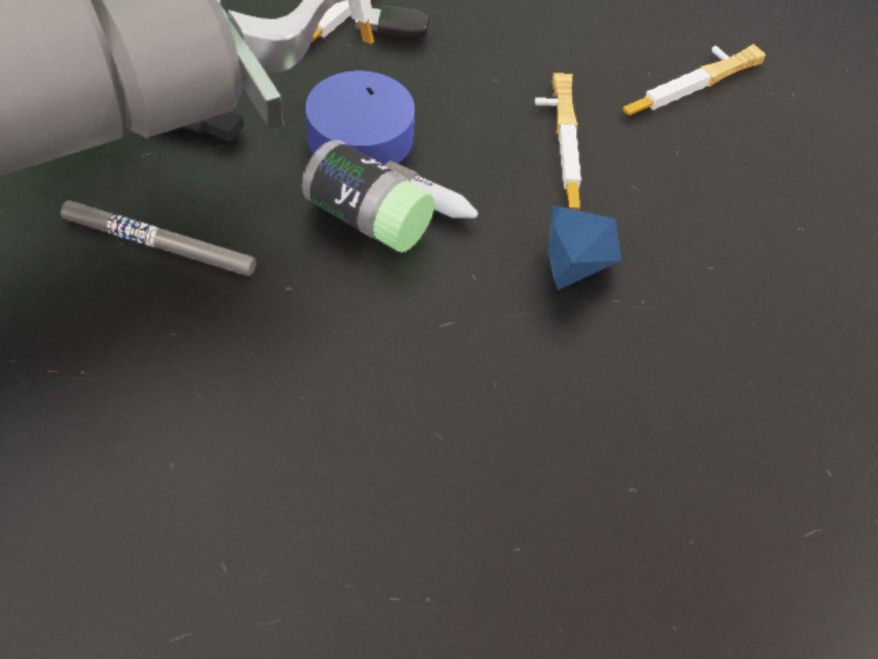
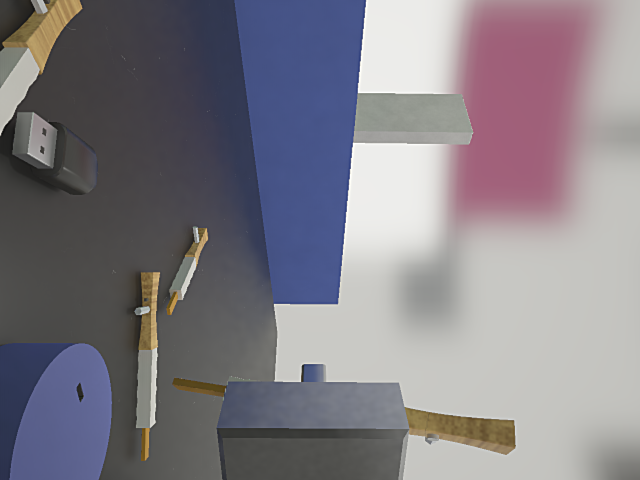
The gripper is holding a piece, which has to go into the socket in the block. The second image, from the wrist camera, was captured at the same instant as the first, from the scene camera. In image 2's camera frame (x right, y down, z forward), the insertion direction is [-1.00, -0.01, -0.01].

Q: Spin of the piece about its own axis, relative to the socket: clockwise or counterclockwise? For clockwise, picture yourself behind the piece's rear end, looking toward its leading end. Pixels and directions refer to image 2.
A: Counterclockwise
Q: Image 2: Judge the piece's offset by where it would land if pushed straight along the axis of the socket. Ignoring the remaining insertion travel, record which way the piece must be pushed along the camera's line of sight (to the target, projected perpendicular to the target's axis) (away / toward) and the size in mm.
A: Away, 1.7 mm
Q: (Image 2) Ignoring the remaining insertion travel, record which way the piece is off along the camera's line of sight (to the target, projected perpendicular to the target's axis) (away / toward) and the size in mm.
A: Toward, 1.7 mm
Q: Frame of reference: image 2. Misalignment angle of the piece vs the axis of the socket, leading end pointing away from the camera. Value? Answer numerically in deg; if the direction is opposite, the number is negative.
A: 8
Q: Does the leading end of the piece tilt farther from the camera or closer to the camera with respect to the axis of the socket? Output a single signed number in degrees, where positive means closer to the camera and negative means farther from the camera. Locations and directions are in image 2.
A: -8
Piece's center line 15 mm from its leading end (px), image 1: [362, 16]
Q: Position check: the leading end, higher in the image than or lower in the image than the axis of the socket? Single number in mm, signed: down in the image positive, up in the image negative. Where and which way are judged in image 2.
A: -2.5
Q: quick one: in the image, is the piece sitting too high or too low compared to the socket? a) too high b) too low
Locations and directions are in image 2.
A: a
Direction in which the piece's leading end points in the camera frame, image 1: [0.11, 0.50, 0.86]
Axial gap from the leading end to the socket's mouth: 26.7 mm
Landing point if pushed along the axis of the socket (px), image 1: [368, 86]
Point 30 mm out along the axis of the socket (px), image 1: [370, 39]
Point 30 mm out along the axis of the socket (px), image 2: [188, 393]
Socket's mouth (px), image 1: [370, 91]
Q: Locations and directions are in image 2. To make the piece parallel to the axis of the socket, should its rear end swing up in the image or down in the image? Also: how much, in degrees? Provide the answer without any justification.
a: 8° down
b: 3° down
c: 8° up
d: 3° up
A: c
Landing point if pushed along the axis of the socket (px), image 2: [78, 383]
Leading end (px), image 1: [368, 41]
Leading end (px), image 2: [175, 383]
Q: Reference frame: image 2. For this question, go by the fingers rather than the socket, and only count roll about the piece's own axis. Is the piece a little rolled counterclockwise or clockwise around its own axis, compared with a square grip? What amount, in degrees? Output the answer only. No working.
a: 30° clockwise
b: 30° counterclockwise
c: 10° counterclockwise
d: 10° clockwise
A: b
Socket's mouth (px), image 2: [80, 392]
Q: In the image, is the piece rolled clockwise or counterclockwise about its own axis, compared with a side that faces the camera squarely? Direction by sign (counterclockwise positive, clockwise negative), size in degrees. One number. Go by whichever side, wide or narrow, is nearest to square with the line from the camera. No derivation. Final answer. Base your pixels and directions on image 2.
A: -14
